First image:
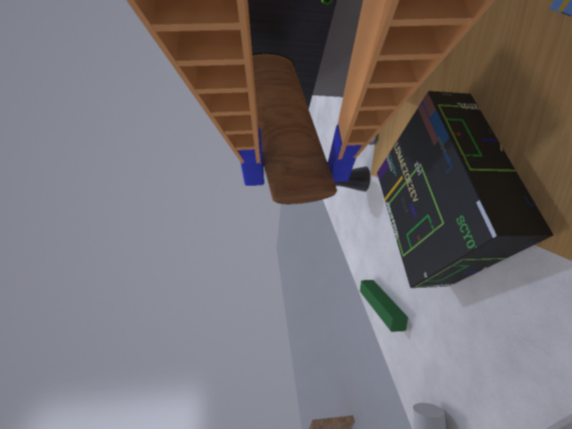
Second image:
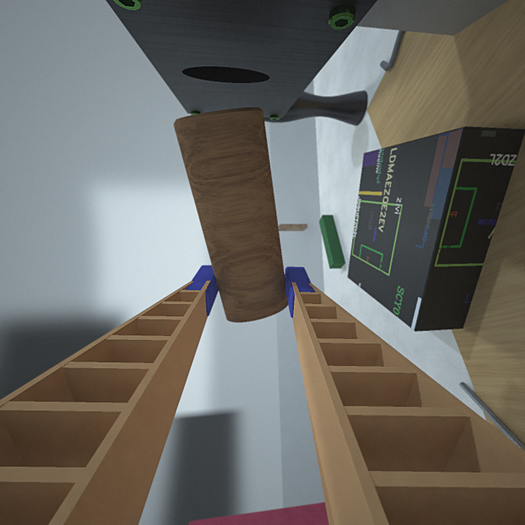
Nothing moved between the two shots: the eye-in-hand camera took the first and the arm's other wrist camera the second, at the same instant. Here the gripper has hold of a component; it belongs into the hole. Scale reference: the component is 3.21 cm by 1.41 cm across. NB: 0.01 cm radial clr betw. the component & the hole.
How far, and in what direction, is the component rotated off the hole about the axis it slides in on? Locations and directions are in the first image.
5 degrees clockwise
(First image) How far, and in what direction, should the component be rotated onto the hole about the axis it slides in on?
5 degrees counterclockwise
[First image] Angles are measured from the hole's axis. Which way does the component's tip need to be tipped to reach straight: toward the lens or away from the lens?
Away from the lens, by 5°.
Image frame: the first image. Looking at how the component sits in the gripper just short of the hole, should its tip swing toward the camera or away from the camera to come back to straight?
Its tip should swing 5° away from the camera.
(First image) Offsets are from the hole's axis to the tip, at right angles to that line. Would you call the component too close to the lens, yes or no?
Yes
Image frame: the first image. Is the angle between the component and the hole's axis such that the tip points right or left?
Left
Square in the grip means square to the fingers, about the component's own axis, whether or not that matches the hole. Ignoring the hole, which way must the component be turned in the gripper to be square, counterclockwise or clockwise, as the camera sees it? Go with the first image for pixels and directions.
It must be turned counterclockwise in the gripper.
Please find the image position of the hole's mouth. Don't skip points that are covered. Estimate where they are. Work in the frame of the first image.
(268, 63)
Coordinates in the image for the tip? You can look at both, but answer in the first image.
(265, 63)
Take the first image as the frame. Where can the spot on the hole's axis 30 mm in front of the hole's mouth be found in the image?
(271, 97)
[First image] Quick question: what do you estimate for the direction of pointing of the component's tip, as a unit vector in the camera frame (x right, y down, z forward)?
[-0.24, -0.90, 0.37]
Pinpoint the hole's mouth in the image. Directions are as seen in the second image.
(226, 75)
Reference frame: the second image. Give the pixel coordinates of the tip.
(218, 113)
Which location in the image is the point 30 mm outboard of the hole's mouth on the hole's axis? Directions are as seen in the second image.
(229, 163)
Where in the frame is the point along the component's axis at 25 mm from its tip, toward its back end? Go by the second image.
(233, 187)
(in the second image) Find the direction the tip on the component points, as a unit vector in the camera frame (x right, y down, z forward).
[-0.15, -0.90, -0.41]
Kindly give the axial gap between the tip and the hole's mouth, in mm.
14.6 mm
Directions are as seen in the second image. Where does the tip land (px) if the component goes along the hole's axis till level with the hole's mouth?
(216, 62)
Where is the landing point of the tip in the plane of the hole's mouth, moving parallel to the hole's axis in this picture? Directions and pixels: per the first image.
(264, 47)
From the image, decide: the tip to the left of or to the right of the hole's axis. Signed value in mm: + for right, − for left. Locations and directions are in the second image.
-3.4
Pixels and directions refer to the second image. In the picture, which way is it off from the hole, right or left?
left
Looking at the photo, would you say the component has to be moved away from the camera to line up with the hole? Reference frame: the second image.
Yes
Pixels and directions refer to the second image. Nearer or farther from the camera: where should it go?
farther
